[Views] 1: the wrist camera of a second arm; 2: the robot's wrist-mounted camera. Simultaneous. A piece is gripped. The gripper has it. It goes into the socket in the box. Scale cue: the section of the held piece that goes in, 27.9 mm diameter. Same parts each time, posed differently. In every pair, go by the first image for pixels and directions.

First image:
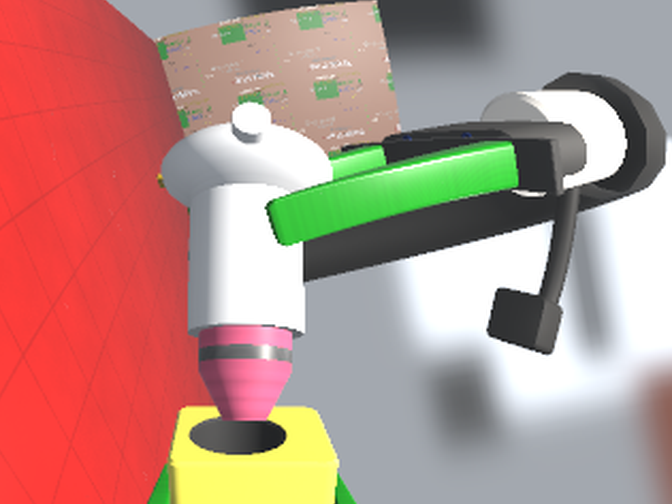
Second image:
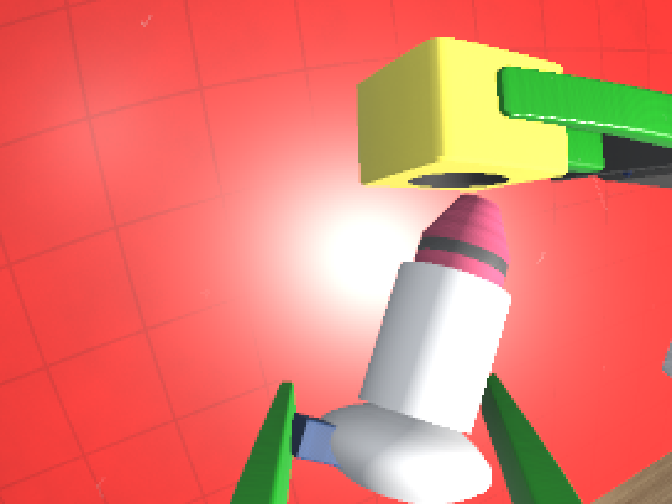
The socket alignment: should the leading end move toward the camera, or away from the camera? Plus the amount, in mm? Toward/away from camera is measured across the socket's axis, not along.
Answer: Away, 6.1 mm

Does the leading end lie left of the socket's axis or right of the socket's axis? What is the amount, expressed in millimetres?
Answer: Right, 1.8 mm

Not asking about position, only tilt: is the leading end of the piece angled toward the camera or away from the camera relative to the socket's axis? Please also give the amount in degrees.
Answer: Toward, 22 deg
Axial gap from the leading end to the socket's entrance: 7.0 mm

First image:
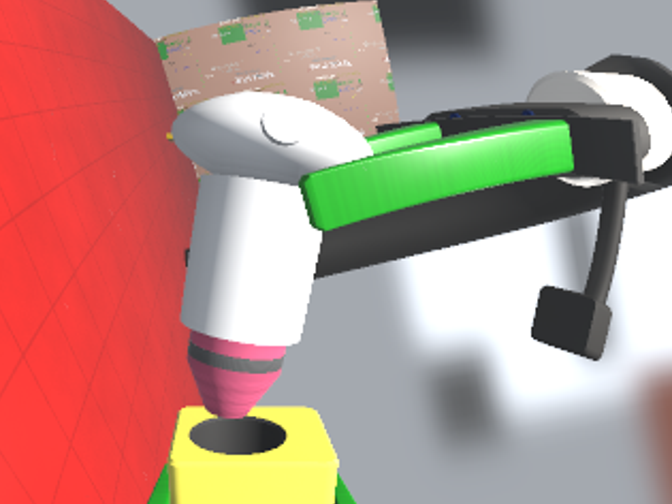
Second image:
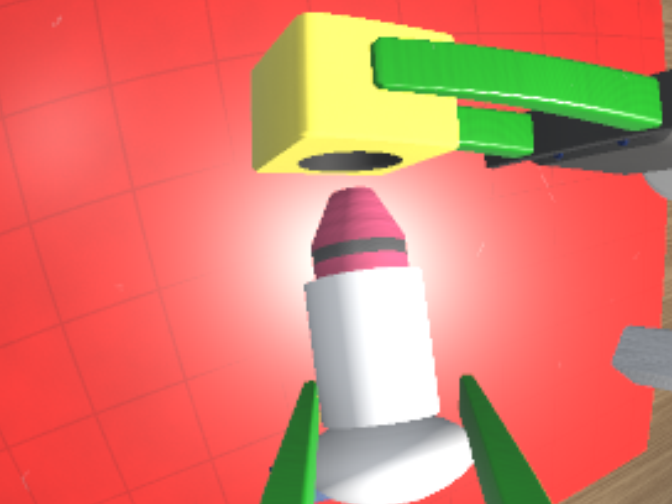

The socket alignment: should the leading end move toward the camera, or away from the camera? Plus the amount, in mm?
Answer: Away, 1.9 mm

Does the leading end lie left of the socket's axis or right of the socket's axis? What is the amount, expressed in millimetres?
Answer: Left, 3.8 mm

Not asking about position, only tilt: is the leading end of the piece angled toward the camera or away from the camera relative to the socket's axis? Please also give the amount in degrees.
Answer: Away, 1 deg
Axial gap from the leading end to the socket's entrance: 8.8 mm

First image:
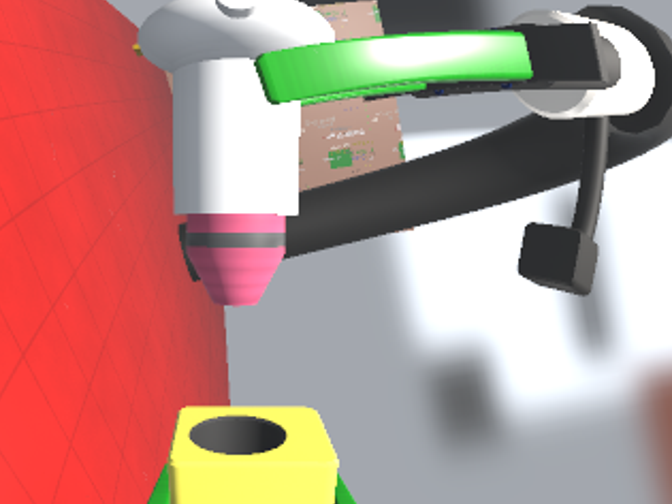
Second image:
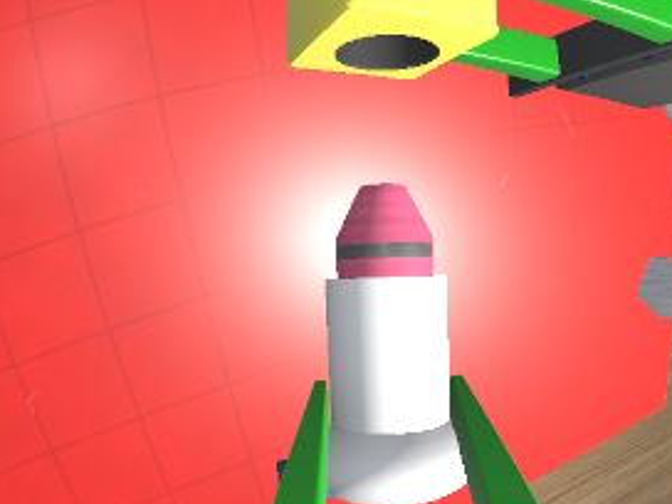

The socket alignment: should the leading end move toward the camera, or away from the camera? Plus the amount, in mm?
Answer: Toward, 2.6 mm

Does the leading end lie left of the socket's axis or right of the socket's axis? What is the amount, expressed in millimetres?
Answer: Left, 1.2 mm

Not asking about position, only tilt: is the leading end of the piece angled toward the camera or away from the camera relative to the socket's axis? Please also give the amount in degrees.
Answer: 0 deg
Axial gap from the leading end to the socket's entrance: 41.2 mm

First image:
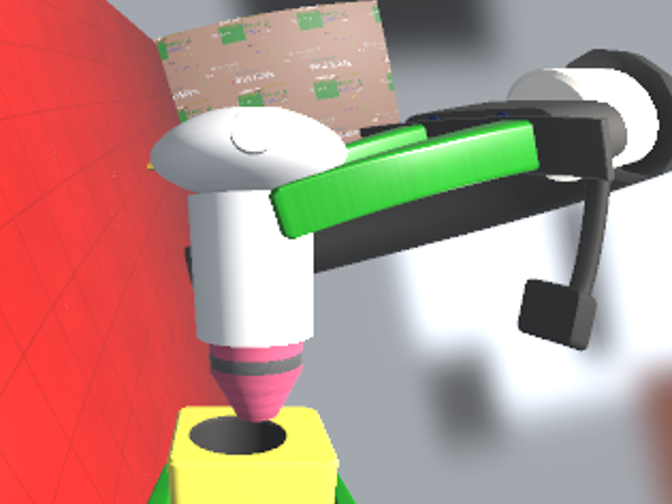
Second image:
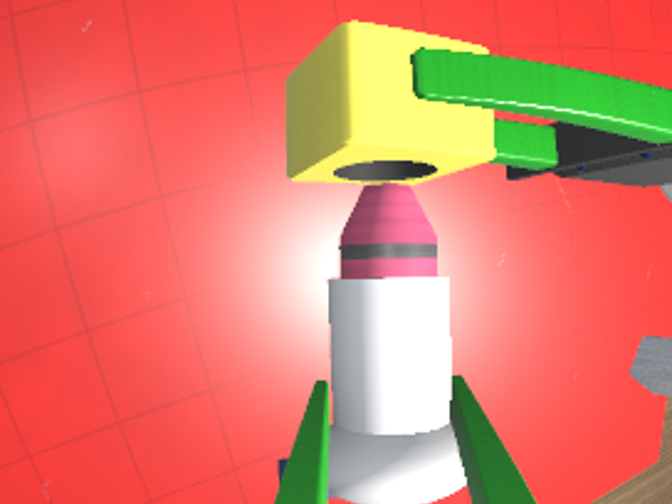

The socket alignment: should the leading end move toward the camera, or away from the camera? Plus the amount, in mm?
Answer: Toward, 3.2 mm

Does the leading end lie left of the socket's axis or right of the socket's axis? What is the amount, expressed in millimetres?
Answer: Right, 5.9 mm

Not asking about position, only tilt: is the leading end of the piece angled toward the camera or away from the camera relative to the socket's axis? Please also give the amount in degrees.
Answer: Away, 1 deg
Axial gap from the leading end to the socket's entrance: 5.7 mm

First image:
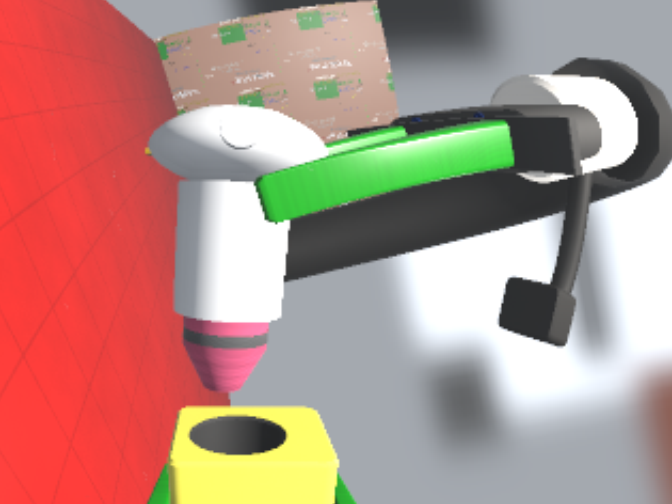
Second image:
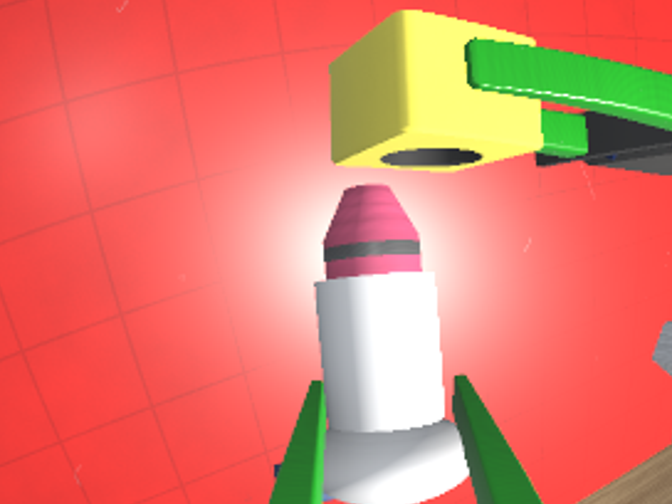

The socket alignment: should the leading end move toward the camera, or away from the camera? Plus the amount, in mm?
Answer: Toward, 19.3 mm

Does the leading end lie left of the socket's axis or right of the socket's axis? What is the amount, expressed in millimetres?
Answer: Left, 5.3 mm

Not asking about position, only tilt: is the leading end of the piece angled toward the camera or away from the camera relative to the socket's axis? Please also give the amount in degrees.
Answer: Away, 1 deg
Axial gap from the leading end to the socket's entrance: 9.5 mm

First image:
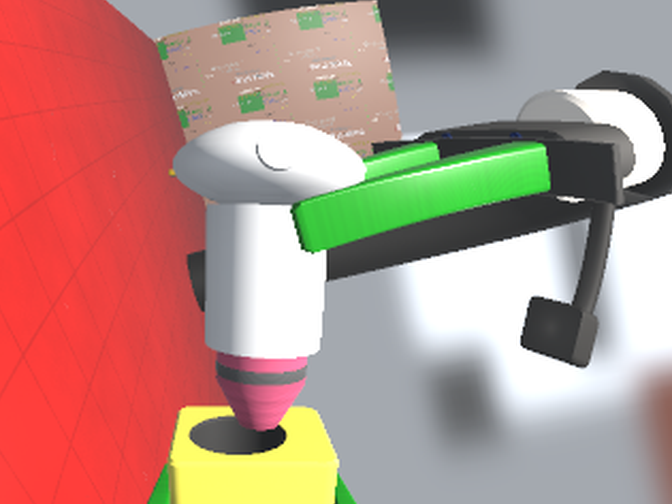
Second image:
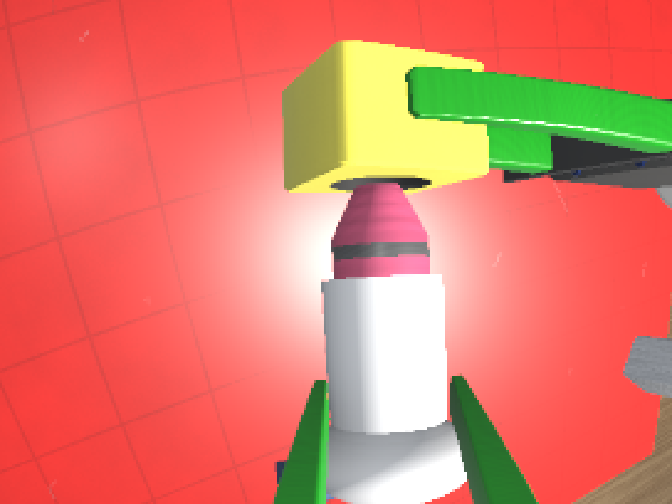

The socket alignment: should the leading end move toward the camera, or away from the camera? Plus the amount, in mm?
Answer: Toward, 5.1 mm

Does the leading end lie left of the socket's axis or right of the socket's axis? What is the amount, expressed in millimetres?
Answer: Right, 6.5 mm

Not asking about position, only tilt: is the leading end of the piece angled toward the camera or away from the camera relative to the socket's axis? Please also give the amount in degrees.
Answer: 0 deg
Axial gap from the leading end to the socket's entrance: 2.0 mm
